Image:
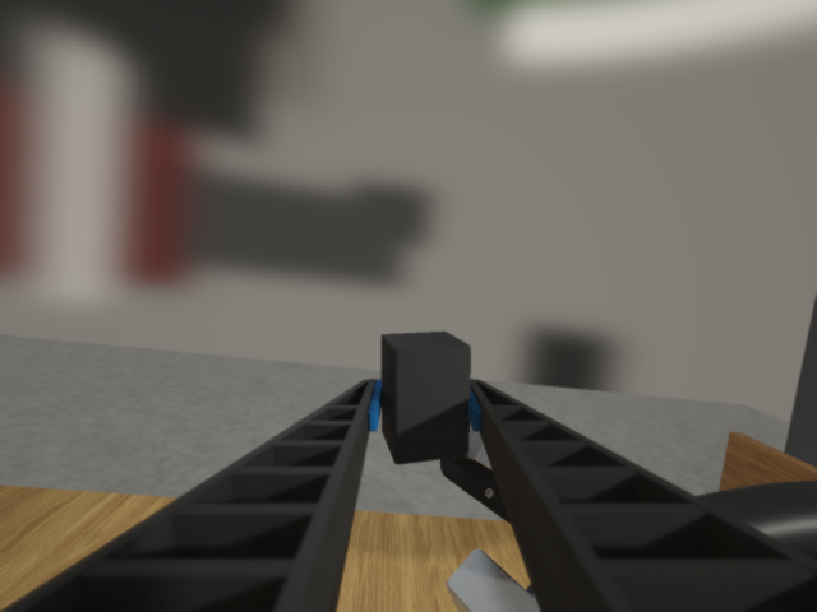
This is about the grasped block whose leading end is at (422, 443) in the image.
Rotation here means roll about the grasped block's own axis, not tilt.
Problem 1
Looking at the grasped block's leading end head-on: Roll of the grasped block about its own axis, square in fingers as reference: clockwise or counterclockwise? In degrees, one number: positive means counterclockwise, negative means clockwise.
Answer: -14
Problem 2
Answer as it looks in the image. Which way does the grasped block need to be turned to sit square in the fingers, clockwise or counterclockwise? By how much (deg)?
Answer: Clockwise, 14°
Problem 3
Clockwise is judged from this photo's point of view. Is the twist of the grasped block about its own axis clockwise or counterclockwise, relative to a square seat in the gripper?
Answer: Counterclockwise
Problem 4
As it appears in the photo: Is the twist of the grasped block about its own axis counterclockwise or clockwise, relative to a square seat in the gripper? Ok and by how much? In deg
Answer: Counterclockwise, 14°
